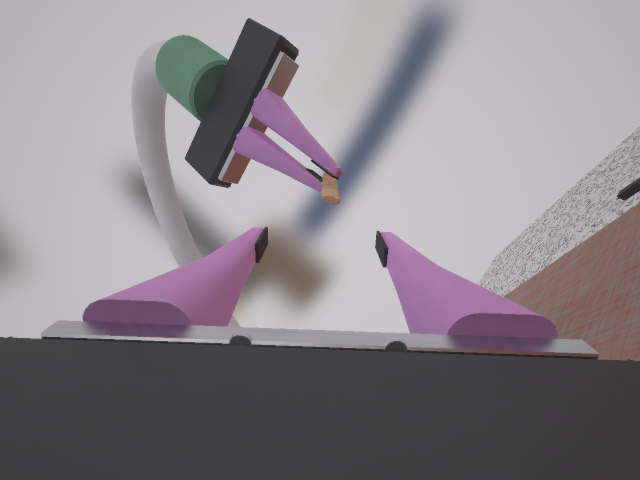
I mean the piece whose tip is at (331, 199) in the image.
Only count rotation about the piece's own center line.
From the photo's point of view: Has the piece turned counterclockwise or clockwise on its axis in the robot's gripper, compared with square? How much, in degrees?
counterclockwise, 16 degrees
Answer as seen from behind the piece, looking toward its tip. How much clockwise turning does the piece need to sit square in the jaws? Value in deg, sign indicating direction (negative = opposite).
-16
